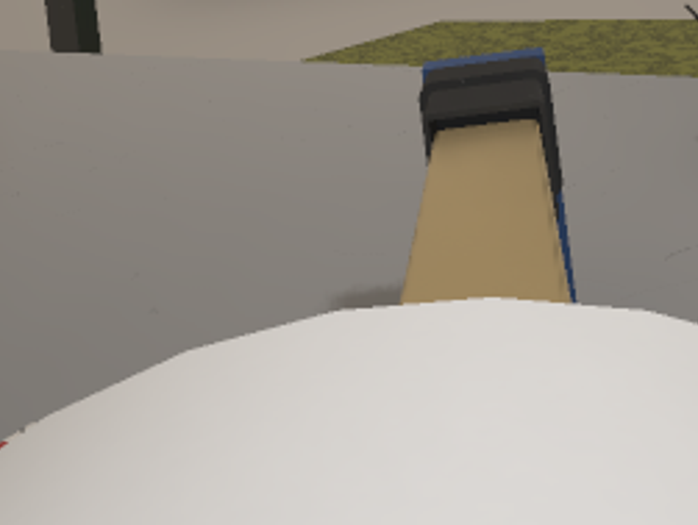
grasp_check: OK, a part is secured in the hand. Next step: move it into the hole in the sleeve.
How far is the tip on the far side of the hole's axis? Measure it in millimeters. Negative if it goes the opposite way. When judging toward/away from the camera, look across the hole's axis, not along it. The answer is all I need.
0.7
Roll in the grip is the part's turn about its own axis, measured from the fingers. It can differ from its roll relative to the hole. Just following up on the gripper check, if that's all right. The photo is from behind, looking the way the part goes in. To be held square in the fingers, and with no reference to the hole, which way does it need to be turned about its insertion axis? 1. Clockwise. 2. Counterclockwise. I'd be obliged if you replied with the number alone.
1
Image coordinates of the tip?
[492, 176]
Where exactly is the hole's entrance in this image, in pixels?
[490, 169]
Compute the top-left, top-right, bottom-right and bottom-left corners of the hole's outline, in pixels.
[428, 120], [539, 106], [553, 217], [442, 231]
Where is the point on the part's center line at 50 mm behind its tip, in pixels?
[492, 278]
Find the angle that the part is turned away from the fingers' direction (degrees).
0°
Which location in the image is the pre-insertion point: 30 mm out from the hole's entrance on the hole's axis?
[490, 220]
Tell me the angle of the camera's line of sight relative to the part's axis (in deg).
16°
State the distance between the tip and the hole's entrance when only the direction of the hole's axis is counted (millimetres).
2.7 mm
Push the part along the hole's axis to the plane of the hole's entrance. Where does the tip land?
[492, 172]
